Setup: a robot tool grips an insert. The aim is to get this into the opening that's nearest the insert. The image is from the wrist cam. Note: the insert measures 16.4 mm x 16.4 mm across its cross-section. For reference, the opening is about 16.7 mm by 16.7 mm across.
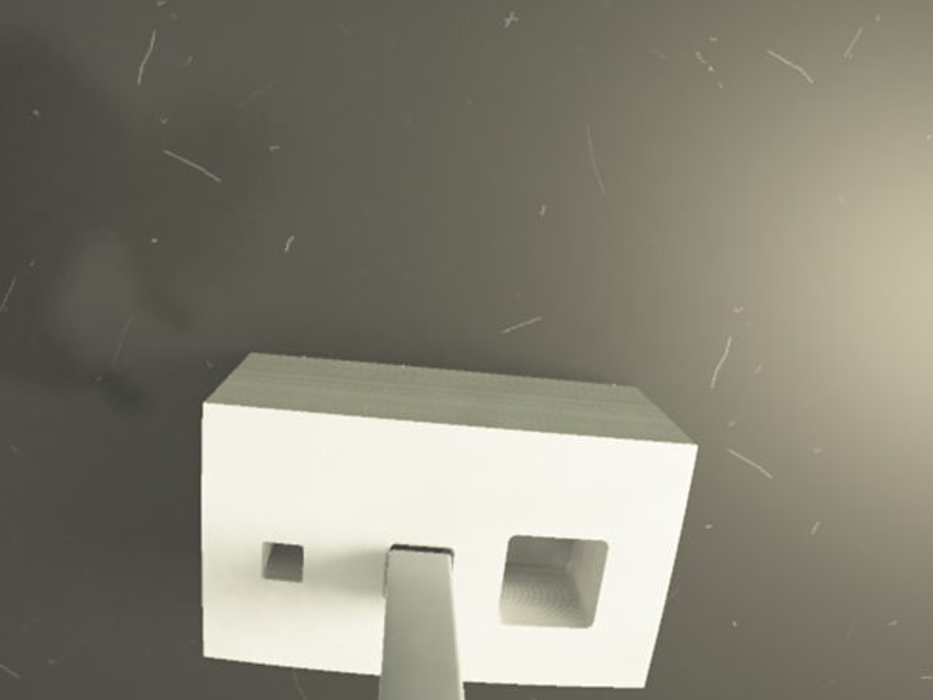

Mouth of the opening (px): (418, 574)
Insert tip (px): (417, 579)
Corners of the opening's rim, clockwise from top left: (390, 544), (452, 549), (445, 603), (385, 598)
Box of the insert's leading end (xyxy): [385, 549, 451, 608]
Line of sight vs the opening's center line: 27 degrees
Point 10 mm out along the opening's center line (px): (418, 591)
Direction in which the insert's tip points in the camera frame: [0.00, -0.25, 0.97]
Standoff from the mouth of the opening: 2.9 mm
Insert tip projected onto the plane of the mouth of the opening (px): (417, 574)

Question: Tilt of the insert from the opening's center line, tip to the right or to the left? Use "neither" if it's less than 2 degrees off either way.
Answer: neither

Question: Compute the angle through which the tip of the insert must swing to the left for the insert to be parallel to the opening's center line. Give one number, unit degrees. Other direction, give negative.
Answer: 0

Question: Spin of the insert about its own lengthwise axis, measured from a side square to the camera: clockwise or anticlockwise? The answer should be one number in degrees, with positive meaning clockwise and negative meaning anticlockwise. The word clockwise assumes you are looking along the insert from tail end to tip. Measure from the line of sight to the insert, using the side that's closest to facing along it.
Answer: 6
